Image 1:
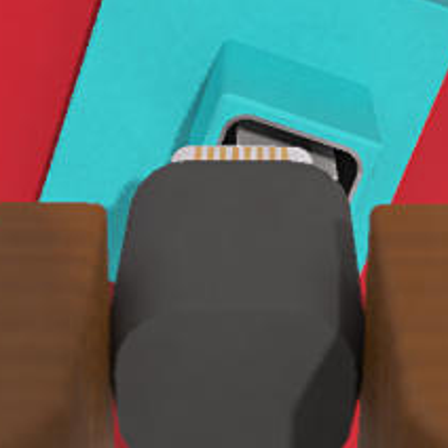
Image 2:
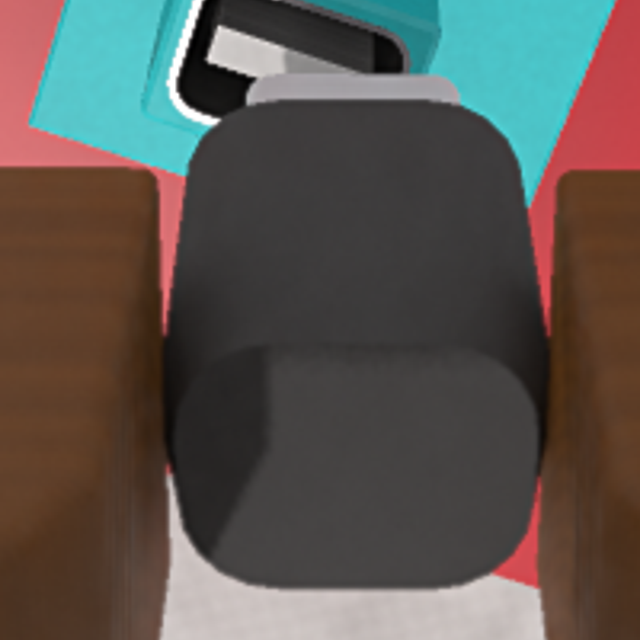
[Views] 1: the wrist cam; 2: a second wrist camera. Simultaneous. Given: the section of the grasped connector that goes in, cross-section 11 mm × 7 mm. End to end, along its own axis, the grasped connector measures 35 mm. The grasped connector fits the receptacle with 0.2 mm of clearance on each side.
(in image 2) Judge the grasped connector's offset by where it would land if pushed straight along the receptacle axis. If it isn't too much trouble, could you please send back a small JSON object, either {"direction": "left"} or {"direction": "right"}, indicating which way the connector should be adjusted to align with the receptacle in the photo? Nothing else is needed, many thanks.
{"direction": "left"}
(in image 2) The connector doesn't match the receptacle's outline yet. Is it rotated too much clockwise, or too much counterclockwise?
It's rotated too much counterclockwise.
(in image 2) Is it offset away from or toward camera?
Away
